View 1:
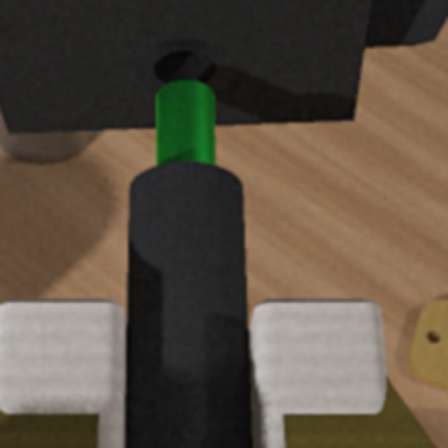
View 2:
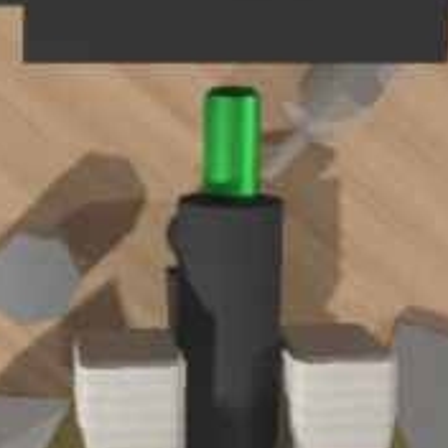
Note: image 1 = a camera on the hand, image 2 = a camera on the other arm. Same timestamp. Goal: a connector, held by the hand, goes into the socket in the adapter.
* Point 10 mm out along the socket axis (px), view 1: [185, 157]
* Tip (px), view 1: [185, 90]
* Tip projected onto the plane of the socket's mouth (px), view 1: [185, 67]
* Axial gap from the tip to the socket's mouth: 0.003 m

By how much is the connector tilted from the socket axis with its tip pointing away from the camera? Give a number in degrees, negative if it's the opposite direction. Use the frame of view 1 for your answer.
0
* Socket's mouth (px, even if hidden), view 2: [232, 59]
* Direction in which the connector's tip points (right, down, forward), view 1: [0.00, -0.87, 0.49]

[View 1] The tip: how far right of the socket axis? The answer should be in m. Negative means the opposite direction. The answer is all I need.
0.000
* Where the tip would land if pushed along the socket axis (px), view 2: [233, 59]
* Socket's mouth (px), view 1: [184, 69]
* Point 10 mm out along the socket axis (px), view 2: [230, 162]
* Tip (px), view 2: [232, 86]
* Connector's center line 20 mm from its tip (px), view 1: [187, 281]
